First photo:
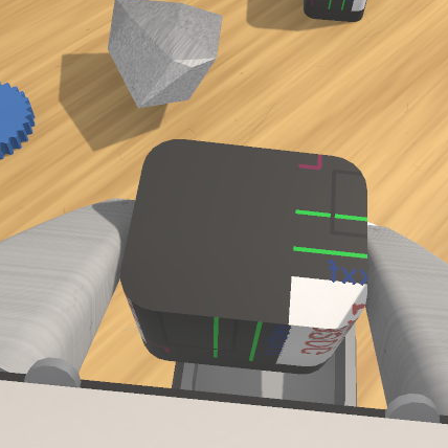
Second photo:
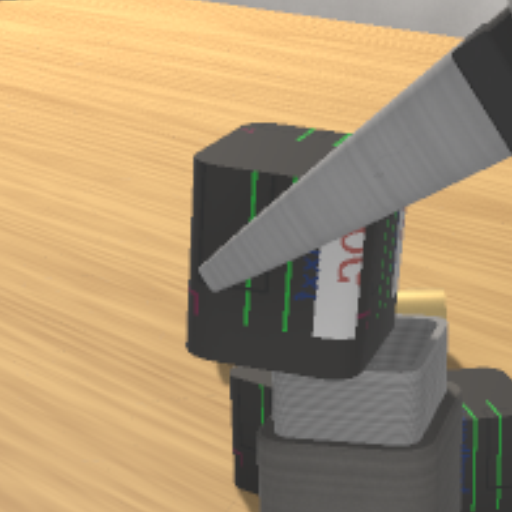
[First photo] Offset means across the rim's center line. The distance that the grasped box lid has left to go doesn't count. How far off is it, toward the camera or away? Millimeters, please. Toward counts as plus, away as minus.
-11 mm

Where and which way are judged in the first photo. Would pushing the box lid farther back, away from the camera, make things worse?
Yes

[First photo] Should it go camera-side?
Yes.

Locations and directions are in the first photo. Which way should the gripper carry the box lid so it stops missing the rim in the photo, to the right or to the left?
It should carry it to the right.

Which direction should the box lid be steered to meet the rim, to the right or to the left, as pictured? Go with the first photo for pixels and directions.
It should be steered to the right.

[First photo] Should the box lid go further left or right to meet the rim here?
right

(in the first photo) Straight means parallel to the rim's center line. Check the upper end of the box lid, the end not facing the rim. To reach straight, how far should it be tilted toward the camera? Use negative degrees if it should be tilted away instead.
-6°

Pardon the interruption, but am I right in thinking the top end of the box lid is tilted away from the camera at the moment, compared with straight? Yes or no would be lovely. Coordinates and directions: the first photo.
No

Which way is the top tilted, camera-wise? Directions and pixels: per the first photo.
Toward the camera.
